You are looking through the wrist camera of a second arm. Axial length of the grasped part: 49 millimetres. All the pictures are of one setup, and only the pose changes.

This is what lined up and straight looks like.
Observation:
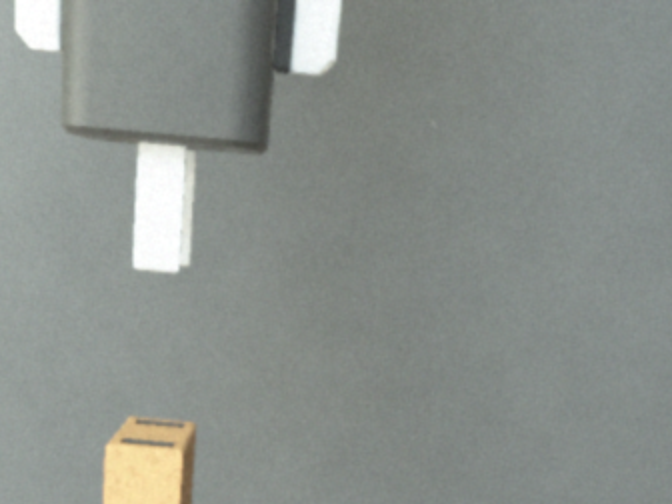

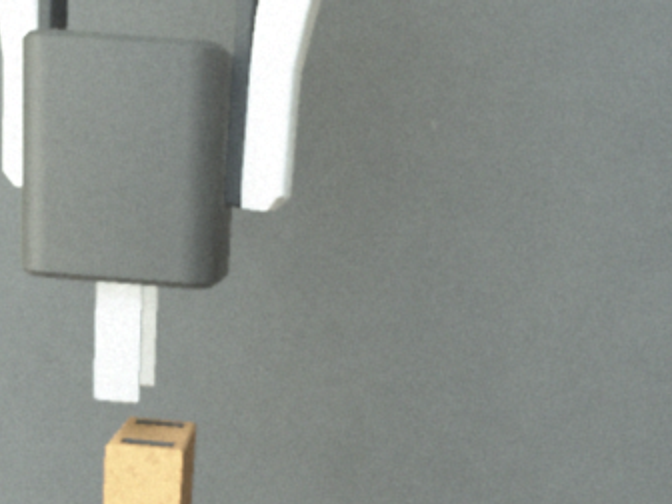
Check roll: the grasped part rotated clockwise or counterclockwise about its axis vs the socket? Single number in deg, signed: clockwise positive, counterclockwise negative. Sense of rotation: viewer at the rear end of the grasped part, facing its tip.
2
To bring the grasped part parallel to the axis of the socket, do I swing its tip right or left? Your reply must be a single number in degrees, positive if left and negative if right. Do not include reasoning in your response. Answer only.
1
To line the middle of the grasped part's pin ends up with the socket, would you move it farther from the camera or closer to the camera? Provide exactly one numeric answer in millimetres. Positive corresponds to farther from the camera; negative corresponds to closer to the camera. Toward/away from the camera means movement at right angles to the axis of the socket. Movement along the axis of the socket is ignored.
0.2
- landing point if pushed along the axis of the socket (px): (124, 431)

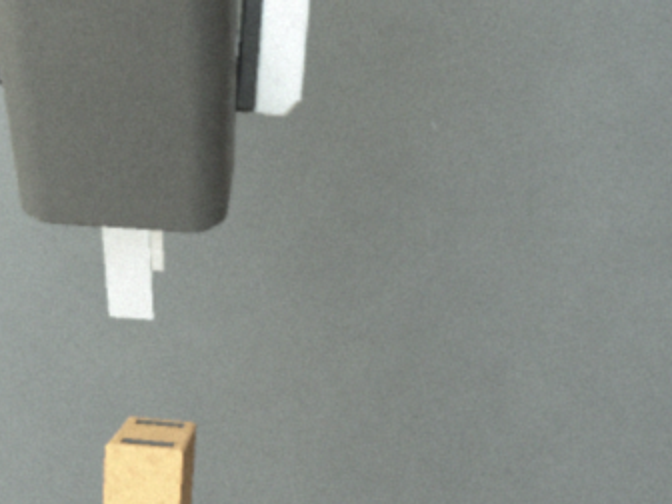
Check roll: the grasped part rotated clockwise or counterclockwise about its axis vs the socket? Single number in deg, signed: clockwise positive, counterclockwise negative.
-2
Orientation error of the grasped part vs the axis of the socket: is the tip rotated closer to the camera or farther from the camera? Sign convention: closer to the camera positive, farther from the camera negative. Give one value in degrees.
-29
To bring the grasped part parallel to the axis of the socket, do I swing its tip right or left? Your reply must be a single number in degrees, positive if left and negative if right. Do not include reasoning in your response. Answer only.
5
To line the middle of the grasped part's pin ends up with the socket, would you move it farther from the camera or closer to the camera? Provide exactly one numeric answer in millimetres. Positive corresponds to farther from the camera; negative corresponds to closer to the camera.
-3.6
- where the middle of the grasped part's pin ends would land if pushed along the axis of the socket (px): (131, 425)

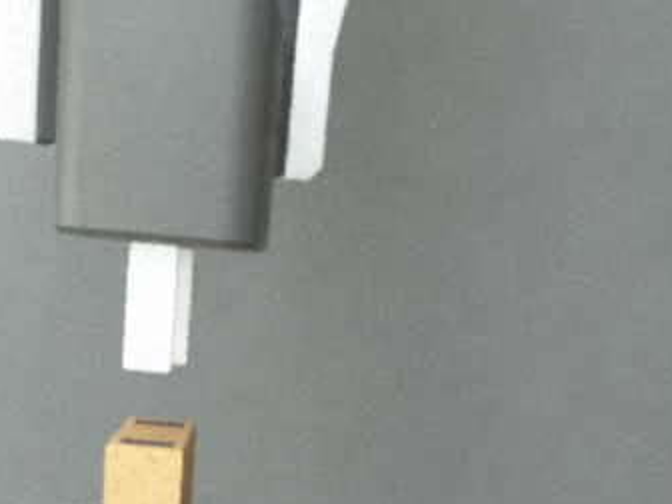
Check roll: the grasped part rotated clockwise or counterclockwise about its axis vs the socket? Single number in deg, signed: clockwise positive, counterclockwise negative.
3
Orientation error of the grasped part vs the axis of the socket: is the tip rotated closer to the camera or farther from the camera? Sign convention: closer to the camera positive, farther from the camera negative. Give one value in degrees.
4
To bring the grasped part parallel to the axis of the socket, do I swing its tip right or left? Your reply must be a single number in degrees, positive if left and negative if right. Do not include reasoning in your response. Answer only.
-1
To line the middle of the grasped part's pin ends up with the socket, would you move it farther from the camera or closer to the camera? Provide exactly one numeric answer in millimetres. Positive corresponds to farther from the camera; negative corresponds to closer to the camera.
8.0
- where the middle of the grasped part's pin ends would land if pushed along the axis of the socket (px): (152, 445)

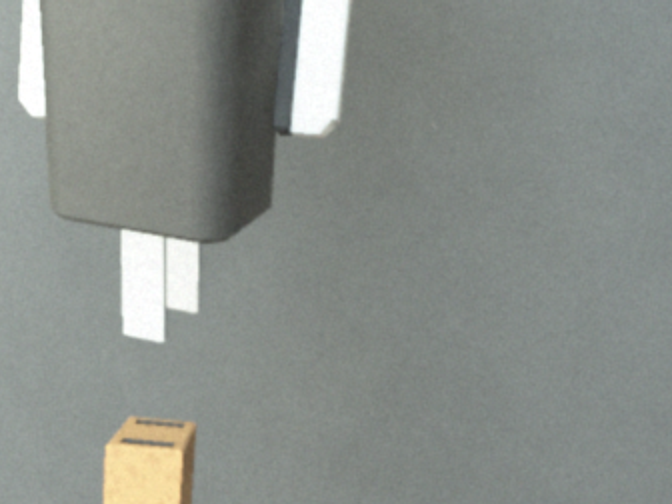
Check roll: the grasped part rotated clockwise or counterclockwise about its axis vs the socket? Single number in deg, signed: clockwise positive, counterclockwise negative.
16
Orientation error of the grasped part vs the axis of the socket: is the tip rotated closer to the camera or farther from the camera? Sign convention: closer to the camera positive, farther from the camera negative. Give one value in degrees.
-15
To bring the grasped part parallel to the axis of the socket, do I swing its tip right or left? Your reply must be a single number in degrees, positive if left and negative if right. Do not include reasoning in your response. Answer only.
3
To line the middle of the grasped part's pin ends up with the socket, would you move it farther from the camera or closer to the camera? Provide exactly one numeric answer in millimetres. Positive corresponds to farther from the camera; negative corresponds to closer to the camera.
-3.5
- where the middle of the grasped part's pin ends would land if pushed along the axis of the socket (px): (157, 427)
